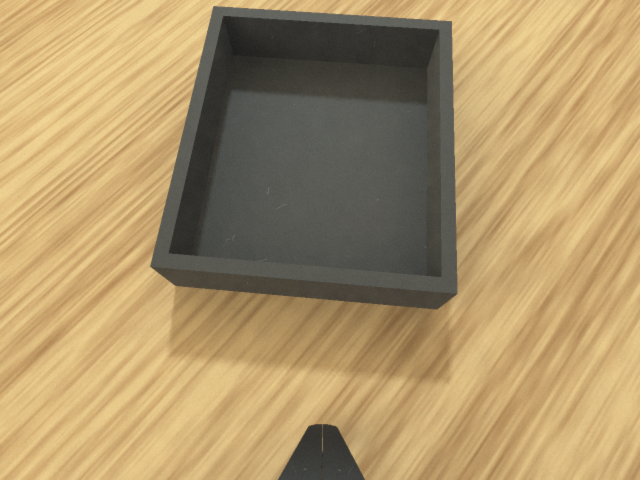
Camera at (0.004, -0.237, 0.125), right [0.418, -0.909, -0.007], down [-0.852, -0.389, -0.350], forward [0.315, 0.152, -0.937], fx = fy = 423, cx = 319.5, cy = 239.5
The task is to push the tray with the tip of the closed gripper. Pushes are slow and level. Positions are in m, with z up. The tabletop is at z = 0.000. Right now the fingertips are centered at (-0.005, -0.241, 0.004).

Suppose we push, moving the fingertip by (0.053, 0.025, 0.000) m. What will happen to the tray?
It slides along with almost no turn.
